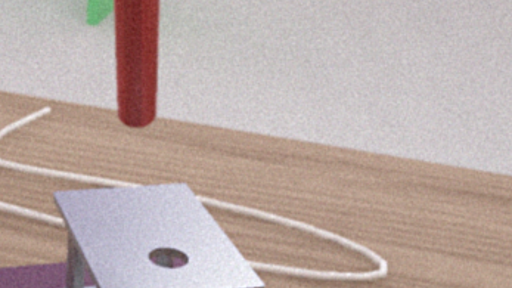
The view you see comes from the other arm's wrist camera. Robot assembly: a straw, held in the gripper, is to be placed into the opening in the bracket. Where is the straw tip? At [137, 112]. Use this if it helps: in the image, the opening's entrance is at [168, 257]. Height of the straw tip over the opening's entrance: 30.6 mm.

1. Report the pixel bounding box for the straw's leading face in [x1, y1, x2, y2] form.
[117, 96, 156, 127]

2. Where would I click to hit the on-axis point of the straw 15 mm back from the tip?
[136, 63]

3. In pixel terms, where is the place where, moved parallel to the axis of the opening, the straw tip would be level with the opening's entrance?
[125, 235]

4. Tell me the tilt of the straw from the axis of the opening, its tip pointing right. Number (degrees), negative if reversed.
3

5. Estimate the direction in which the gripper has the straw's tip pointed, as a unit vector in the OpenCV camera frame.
[0.03, 0.44, 0.90]

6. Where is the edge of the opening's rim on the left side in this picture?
[148, 255]

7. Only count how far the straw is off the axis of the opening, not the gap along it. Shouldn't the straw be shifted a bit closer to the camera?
Yes

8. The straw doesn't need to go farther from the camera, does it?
No, it doesn't.

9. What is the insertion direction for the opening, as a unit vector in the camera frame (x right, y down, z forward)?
[-0.07, 0.82, 0.57]

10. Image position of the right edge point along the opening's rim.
[189, 259]

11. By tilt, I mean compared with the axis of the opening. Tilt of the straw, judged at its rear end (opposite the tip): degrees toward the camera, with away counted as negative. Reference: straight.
29°

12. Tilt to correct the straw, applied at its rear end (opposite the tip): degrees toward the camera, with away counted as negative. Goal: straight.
-29°

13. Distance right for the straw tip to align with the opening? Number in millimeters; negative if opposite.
10

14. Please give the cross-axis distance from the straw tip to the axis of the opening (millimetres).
13
